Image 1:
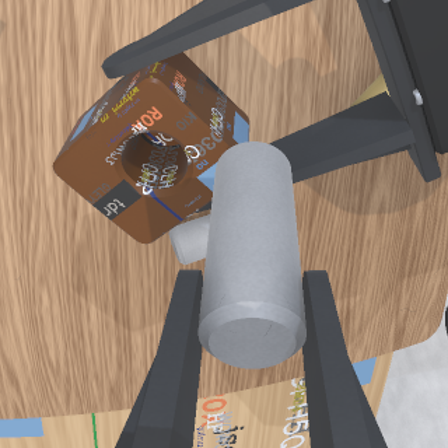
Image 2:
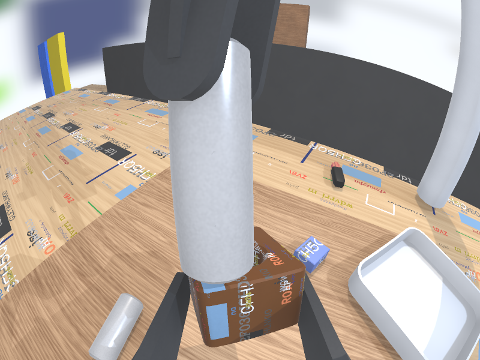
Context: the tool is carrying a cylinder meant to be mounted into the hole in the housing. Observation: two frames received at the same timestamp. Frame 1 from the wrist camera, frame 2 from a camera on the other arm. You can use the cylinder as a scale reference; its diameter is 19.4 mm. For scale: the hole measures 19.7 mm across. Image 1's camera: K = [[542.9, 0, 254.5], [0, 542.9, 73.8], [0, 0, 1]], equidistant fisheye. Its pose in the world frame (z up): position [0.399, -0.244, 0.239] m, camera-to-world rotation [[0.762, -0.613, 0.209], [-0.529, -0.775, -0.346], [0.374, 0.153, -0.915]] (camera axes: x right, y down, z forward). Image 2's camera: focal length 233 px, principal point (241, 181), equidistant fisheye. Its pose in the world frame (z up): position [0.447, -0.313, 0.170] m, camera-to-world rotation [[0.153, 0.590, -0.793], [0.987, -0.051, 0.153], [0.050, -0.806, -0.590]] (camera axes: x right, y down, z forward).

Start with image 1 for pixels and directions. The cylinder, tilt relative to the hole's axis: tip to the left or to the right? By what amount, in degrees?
0.0 degrees
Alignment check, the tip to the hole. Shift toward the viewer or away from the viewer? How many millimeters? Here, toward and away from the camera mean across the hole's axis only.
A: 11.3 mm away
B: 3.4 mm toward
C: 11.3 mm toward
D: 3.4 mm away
A
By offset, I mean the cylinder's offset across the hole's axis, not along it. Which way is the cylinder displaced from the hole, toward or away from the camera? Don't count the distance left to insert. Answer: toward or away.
toward
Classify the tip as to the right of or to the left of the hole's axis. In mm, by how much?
right, 27.0 mm
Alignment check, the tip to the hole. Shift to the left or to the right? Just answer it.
left
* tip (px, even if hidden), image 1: (253, 169)
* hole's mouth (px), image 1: (153, 165)
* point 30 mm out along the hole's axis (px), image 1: (133, 233)
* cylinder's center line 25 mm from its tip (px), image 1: (253, 232)
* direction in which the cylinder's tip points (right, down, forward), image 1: [0.00, -0.41, 0.91]
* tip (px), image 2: (217, 267)
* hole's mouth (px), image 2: (239, 253)
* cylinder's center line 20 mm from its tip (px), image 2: (213, 196)
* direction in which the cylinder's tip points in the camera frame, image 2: [0.02, 0.98, 0.18]
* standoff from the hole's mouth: 11.0 mm
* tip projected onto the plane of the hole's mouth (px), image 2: (220, 299)
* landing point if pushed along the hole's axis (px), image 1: (253, 147)
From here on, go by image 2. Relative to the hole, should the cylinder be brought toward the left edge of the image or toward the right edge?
It should be brought toward the right edge.
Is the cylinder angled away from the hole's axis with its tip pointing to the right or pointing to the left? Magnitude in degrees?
0.0 degrees
